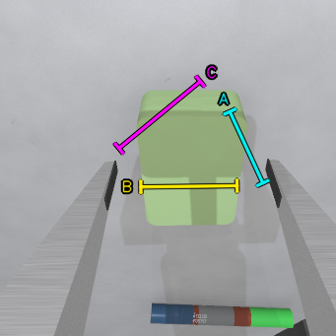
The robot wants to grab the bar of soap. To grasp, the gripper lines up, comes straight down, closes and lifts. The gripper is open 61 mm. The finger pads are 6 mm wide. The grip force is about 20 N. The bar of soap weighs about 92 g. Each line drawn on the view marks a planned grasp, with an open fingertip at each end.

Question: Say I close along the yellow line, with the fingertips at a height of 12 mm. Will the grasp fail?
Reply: No.
